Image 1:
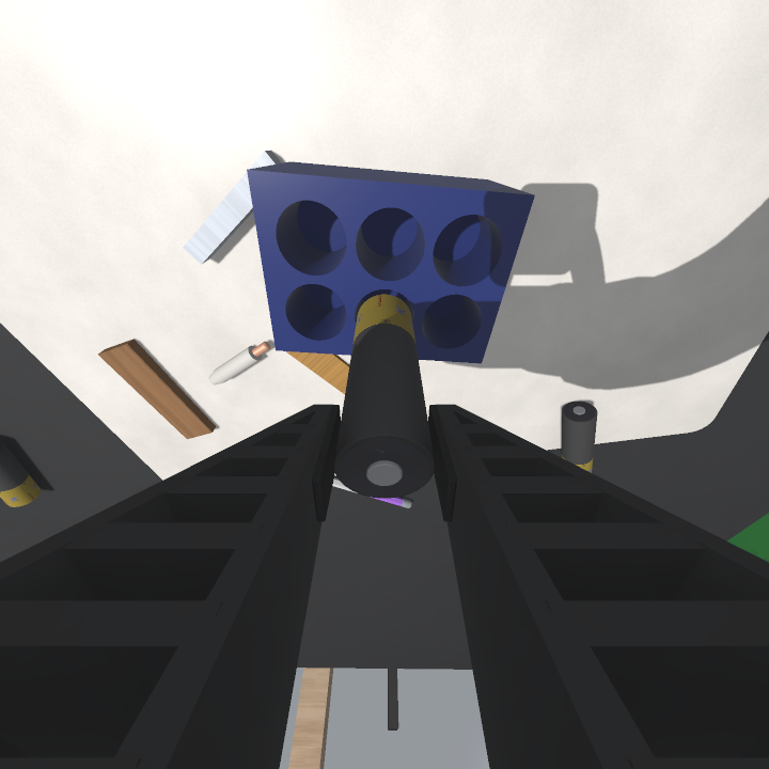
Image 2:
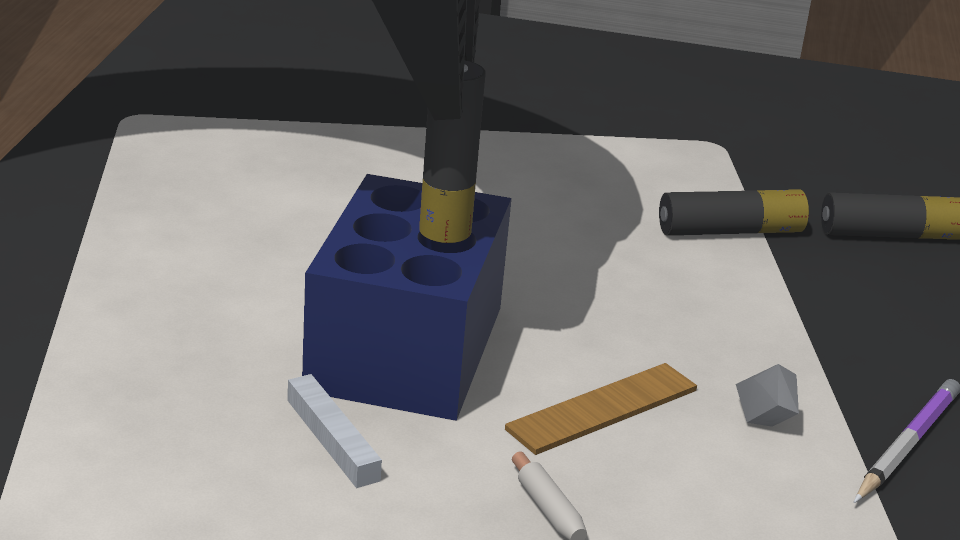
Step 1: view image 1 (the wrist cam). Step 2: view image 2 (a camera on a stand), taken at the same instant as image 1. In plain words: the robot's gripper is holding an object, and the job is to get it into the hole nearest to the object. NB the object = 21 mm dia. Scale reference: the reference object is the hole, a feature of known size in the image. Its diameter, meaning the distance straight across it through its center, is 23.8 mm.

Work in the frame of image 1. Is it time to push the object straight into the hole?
Yes. It's lined up and straight, so slide it straight in.
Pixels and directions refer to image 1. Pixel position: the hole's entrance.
[384, 318]
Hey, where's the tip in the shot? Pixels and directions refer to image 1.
[384, 320]
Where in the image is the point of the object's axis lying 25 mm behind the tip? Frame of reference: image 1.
[384, 355]
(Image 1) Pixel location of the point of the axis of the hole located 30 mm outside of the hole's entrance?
[384, 360]
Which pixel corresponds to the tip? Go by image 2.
[445, 230]
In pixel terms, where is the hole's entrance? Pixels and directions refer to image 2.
[446, 238]
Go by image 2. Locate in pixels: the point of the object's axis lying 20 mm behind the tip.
[448, 186]
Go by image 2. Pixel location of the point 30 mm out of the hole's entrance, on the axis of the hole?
[452, 171]
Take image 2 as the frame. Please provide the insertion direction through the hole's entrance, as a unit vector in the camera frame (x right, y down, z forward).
[-0.08, 0.86, 0.50]
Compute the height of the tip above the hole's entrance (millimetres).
3
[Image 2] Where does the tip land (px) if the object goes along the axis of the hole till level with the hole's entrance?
[444, 238]
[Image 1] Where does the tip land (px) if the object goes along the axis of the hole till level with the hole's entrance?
[384, 316]
